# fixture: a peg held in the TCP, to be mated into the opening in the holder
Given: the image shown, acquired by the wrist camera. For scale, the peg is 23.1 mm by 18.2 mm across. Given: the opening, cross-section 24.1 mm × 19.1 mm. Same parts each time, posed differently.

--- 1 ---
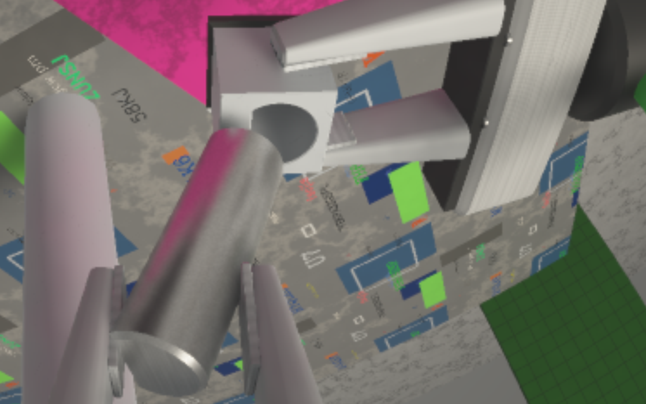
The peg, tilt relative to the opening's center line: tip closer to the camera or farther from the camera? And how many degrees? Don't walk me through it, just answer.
9 deg farther
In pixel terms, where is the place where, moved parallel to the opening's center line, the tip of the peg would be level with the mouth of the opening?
(240, 140)

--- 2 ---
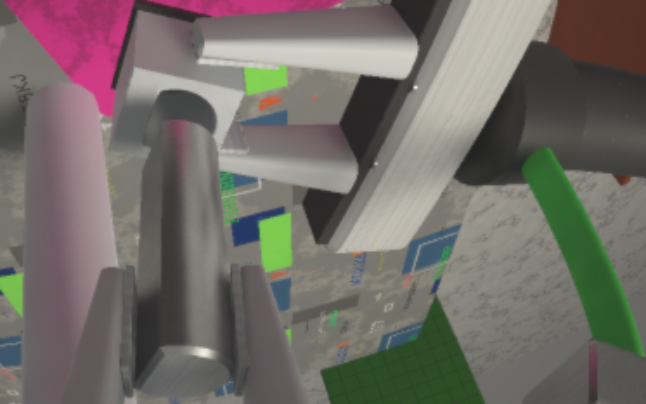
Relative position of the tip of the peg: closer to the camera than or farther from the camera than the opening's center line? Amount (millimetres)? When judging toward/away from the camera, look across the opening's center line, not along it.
0.4 mm closer
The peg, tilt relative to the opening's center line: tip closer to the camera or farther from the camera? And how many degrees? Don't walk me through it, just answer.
0 deg
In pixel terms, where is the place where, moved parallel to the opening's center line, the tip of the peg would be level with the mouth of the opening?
(174, 122)

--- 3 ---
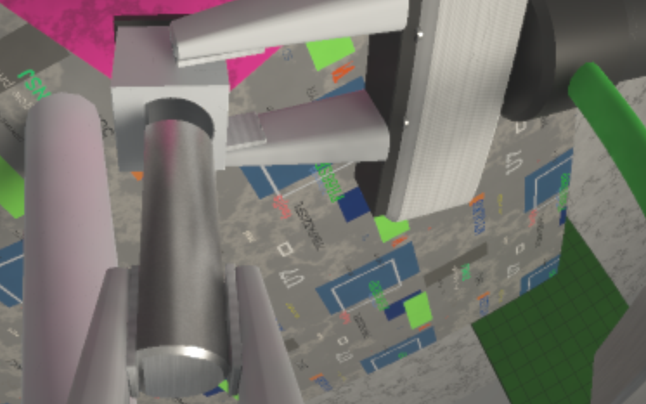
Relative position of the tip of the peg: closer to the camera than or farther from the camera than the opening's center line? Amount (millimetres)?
0.0 mm
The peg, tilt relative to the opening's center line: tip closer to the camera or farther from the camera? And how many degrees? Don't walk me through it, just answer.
0 deg
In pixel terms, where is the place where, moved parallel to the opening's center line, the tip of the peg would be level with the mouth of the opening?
(170, 132)

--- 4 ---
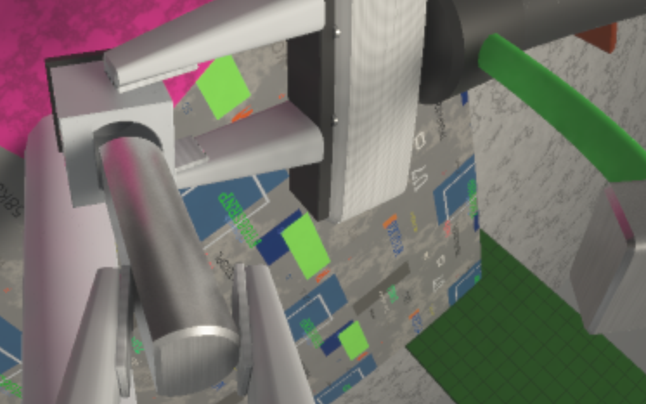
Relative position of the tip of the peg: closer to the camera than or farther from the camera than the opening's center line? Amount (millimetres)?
0.4 mm closer
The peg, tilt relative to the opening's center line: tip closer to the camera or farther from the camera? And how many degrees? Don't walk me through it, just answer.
0 deg
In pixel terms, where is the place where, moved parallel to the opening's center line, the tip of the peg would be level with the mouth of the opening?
(120, 156)

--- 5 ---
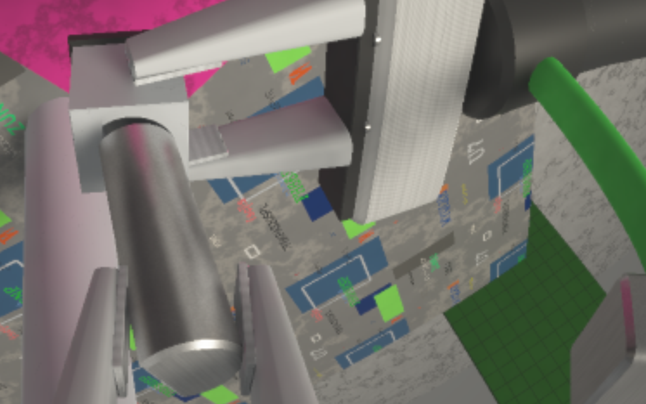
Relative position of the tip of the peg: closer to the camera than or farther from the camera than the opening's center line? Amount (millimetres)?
2.0 mm closer
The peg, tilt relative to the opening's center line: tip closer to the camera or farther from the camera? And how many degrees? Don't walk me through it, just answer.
1 deg farther
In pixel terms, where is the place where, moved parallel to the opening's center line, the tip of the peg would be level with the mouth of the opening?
(134, 145)

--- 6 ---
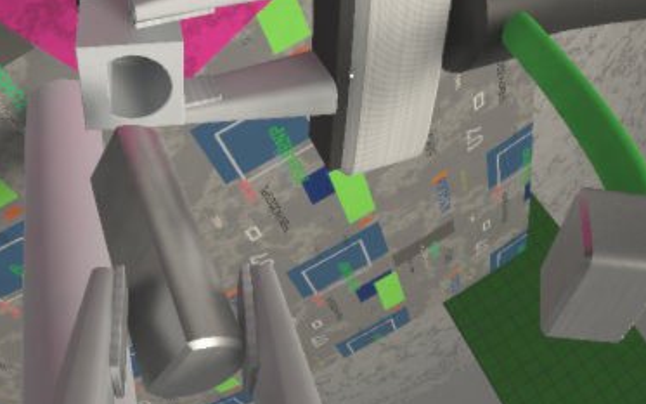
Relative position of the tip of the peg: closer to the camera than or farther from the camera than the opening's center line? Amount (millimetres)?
1.5 mm farther
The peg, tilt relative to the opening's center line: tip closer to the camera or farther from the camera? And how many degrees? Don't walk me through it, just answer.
1 deg farther
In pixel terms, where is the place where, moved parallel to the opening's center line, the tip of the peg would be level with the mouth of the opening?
(122, 93)

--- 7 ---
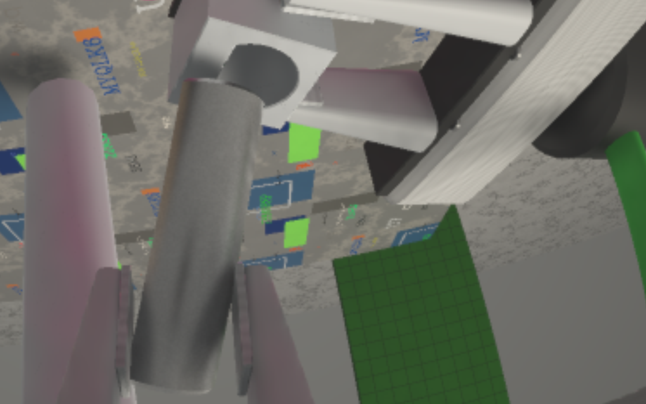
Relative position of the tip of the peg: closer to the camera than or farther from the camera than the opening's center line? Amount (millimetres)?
1.2 mm closer
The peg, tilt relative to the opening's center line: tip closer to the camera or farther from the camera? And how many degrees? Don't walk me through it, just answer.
23 deg closer
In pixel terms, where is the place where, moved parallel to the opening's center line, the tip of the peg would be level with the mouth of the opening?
(216, 76)
